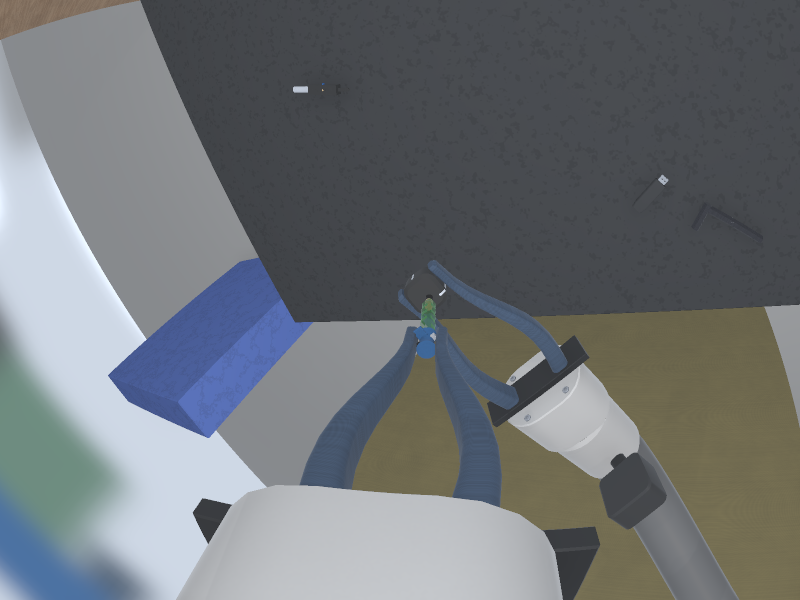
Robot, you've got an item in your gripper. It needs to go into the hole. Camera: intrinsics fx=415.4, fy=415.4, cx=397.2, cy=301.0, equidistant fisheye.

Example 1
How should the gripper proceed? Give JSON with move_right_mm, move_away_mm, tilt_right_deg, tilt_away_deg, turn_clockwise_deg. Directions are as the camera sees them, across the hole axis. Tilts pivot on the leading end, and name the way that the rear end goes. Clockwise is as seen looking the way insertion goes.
{"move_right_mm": -0.1, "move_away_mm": 0.2, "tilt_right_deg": -2, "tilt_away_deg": -1, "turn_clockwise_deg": 0}
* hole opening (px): (429, 298)
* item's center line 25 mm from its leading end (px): (428, 320)
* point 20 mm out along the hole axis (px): (427, 311)
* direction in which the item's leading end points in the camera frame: [0.09, -0.37, 0.93]
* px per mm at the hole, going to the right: 1.8
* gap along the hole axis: 6.3 mm
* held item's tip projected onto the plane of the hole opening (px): (429, 297)
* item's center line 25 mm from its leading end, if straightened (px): (426, 318)
